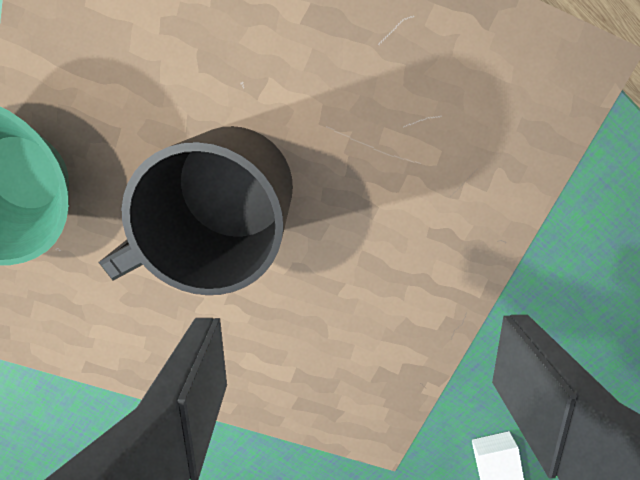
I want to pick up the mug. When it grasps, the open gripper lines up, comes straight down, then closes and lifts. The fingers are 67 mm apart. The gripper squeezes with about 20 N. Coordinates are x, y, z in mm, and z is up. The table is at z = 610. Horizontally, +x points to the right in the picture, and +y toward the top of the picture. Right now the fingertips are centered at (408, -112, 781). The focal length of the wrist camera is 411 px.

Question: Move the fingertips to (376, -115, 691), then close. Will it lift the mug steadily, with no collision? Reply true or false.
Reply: false

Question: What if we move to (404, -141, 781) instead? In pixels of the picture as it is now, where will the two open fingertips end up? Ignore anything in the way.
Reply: (218, 442) and (466, 440)

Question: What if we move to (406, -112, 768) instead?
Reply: (230, 323) and (474, 321)

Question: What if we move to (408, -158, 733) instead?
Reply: (259, 378) and (430, 376)
